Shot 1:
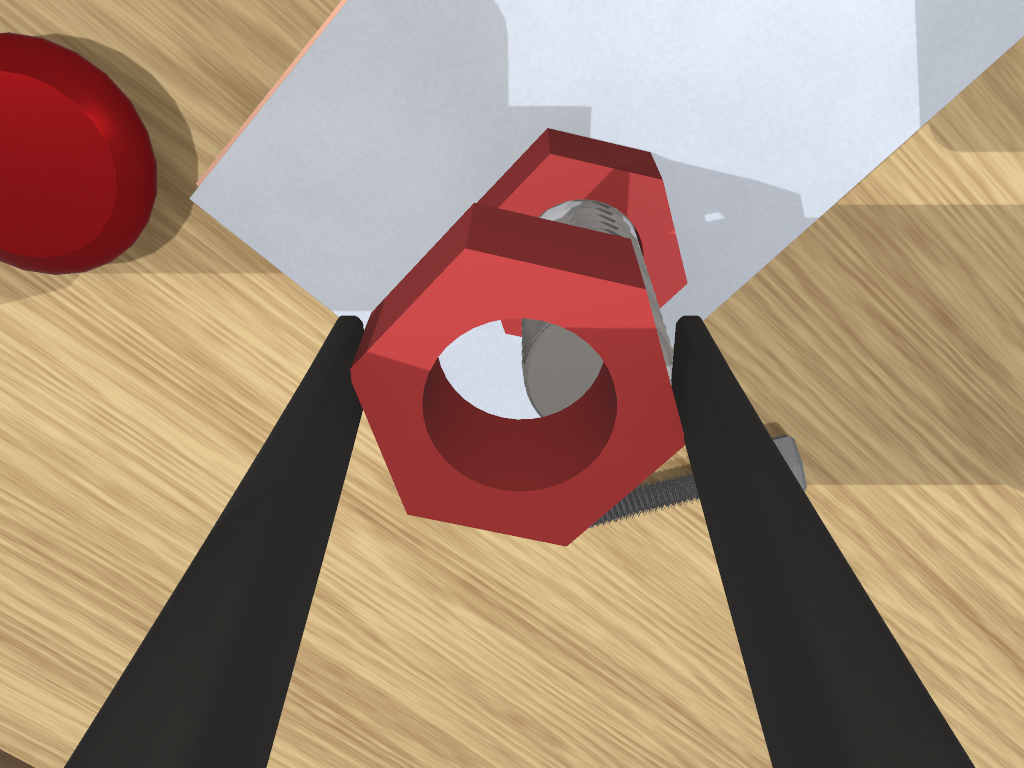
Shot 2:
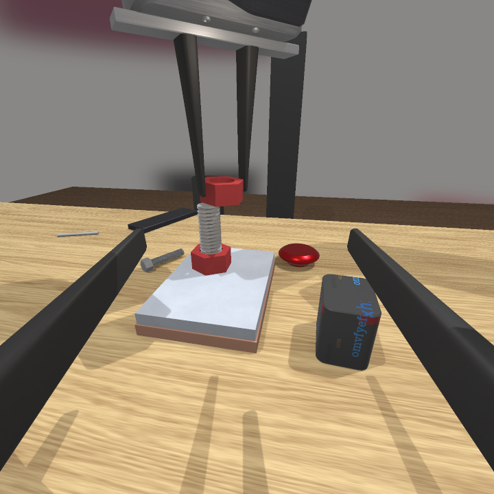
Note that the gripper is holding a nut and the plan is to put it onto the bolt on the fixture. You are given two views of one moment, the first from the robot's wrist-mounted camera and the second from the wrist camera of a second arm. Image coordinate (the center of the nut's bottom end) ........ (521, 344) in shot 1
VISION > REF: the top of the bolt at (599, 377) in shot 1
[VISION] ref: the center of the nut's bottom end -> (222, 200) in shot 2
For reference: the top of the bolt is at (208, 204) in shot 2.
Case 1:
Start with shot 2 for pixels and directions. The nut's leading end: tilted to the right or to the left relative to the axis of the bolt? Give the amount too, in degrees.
left, 1.6°

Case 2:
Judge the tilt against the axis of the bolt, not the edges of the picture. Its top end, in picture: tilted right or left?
right

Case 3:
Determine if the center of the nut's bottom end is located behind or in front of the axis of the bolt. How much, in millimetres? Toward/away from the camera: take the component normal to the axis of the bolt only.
in front, 1.6 mm

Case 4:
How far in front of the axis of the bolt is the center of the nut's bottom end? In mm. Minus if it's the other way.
1.6

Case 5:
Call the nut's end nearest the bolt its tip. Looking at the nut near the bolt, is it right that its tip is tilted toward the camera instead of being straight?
No

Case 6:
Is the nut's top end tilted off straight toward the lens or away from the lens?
Toward the lens, 1.9 degrees.
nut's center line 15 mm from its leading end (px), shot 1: (519, 400)
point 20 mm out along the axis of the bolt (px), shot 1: (612, 463)
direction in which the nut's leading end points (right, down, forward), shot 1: [0.01, -0.44, 0.90]
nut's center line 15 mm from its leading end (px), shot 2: (222, 182)
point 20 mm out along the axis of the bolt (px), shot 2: (206, 180)
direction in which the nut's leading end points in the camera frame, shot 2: [-0.03, 0.90, 0.43]
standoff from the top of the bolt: 3.3 mm
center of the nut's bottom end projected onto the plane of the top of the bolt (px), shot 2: (222, 204)
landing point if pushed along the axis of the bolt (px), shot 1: (521, 332)

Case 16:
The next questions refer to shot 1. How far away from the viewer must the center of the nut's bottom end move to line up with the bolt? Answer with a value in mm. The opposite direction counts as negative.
7.2

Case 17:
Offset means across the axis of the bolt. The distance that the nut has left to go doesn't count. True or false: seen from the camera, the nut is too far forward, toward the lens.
True
